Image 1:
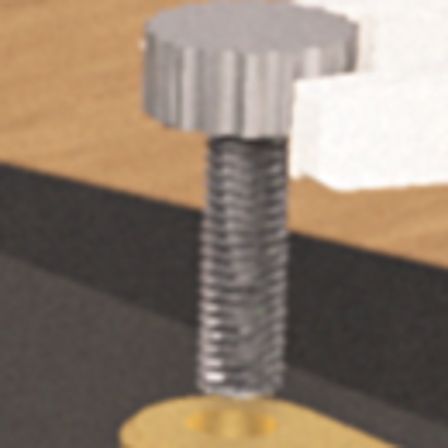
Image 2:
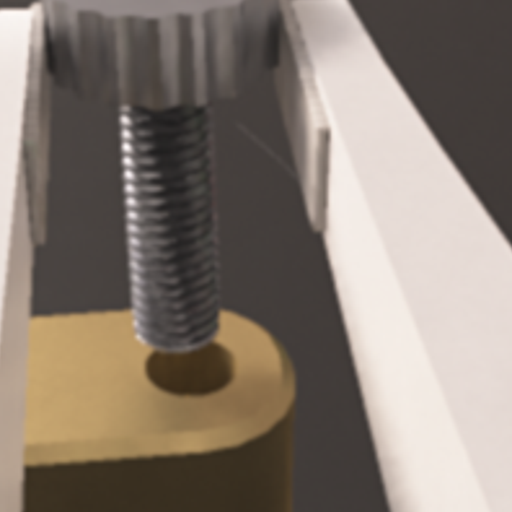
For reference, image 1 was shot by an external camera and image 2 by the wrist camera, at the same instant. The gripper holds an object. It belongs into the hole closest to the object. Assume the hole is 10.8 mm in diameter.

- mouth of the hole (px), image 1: (231, 423)
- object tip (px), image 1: (240, 385)
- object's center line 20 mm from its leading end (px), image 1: (245, 220)
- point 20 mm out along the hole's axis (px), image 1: (242, 257)
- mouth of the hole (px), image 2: (191, 366)
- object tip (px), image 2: (177, 329)
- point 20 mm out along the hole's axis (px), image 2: (188, 219)
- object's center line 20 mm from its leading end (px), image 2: (169, 173)
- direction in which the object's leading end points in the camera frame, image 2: [0.05, 0.90, 0.44]
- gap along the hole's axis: 5 mm
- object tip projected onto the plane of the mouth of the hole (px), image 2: (178, 365)
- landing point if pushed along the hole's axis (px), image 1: (237, 427)

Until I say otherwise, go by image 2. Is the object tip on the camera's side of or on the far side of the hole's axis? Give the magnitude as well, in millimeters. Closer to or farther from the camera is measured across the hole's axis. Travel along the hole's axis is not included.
0 mm

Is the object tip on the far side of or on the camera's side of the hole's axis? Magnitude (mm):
0 mm

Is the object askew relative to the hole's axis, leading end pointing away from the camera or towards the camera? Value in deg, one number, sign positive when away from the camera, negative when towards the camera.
-3

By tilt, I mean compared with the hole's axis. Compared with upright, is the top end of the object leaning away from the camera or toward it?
away

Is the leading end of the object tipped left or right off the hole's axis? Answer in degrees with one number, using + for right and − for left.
1

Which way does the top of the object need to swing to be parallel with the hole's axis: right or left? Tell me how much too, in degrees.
1 degree right
